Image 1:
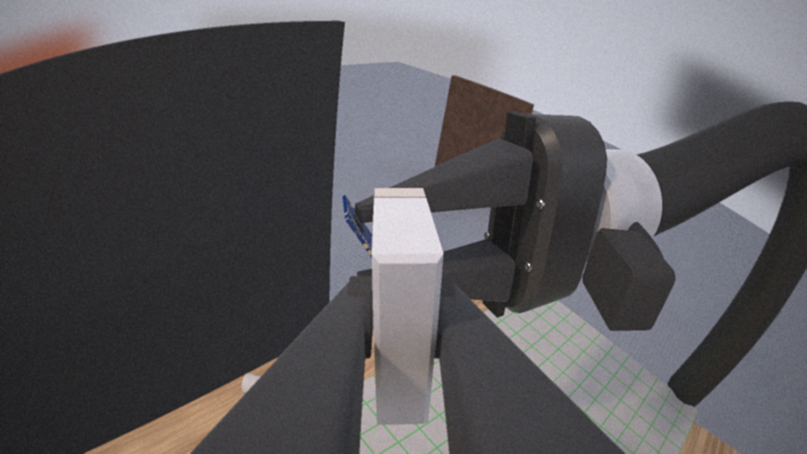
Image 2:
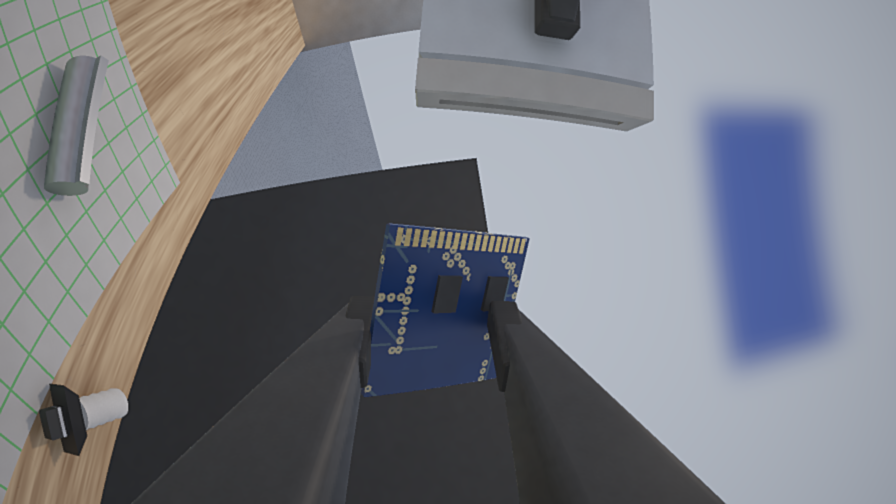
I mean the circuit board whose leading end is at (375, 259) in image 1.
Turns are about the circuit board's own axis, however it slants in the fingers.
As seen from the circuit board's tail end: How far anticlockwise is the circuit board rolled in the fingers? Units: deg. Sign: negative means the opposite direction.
-31

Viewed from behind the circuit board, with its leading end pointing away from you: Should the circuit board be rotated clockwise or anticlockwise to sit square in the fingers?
anticlockwise
